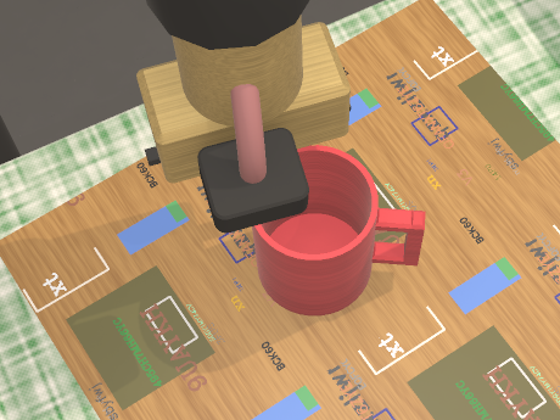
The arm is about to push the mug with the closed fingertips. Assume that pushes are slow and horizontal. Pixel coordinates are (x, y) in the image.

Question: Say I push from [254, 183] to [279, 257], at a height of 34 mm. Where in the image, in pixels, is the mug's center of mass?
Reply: [324, 238]

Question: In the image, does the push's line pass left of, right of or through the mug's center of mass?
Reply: Left of it

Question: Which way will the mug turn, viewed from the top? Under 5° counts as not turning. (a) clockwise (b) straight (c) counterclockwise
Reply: c
